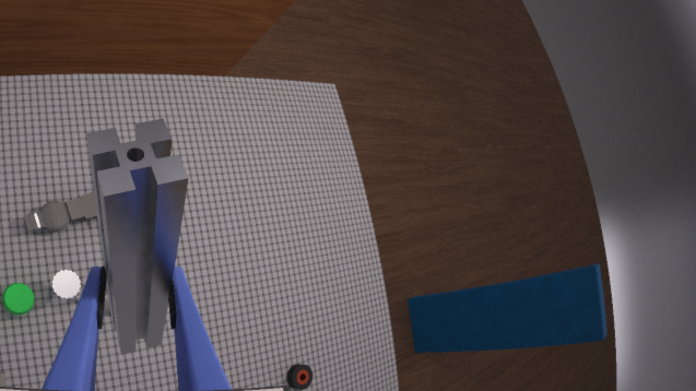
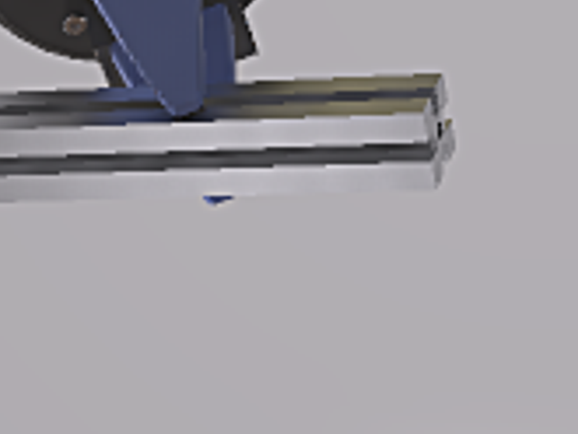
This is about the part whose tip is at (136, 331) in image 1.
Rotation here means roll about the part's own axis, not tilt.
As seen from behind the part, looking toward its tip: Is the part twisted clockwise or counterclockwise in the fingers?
counterclockwise
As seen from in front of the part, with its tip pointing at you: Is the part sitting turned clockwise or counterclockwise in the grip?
clockwise
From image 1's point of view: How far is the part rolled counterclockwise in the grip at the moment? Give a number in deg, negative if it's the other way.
15
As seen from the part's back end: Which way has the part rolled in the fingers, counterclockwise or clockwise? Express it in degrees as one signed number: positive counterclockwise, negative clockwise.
15
